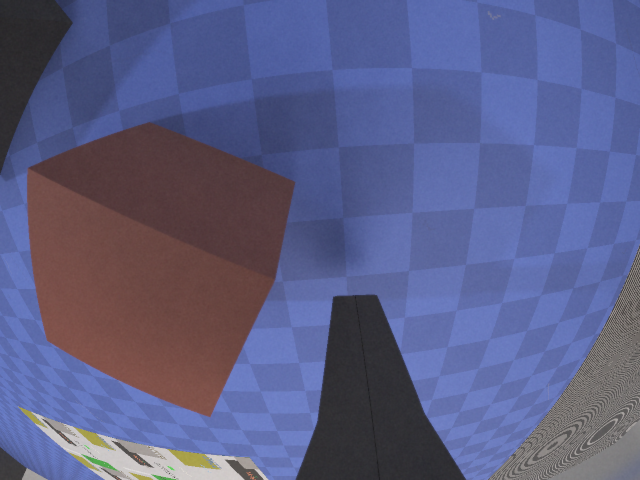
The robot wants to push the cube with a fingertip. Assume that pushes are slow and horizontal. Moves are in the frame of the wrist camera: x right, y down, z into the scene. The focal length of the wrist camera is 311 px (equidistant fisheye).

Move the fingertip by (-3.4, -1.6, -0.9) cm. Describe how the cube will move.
It slides along with almost no turn.
